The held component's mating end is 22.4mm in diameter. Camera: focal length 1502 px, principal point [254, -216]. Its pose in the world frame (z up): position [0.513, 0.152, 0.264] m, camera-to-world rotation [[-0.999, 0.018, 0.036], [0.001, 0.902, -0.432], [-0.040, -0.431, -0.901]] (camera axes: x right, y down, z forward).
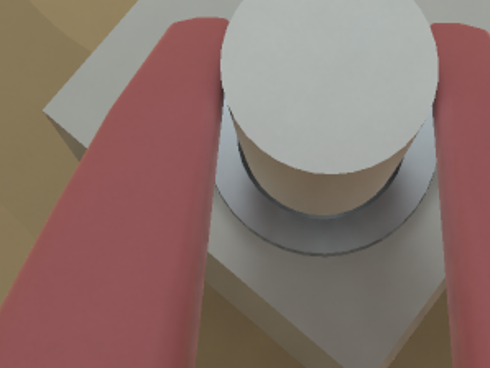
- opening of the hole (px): [321, 132]
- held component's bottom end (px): [321, 134]
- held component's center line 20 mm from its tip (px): [325, 96]
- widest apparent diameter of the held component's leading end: 159 px
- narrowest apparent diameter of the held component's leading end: 156 px
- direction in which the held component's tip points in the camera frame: [0.02, 0.43, 0.90]
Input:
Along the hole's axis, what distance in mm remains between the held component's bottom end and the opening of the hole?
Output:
Hard to tell when looking along the axis: probably 0 to 19 mm. A look from the side would settle it.
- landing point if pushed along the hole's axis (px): [321, 147]
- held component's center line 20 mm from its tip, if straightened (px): [321, 96]
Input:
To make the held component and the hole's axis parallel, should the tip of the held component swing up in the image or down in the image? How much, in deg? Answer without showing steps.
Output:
0.1° down
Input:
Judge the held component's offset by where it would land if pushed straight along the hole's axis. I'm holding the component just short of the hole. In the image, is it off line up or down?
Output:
down
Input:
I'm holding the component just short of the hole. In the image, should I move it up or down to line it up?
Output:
up
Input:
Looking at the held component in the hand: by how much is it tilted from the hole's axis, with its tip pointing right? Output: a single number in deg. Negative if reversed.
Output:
-1.4
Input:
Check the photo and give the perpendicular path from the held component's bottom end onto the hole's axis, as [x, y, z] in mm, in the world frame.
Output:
[-0.1, -2.0, 0.0]
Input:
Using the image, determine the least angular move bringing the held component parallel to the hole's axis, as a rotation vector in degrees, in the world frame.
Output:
[0, 1, 0]
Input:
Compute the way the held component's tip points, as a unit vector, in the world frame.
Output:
[0.02, 0.00, -1.00]
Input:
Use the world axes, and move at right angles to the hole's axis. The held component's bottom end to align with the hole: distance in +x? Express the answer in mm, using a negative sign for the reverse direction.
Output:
0
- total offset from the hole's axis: 2 mm
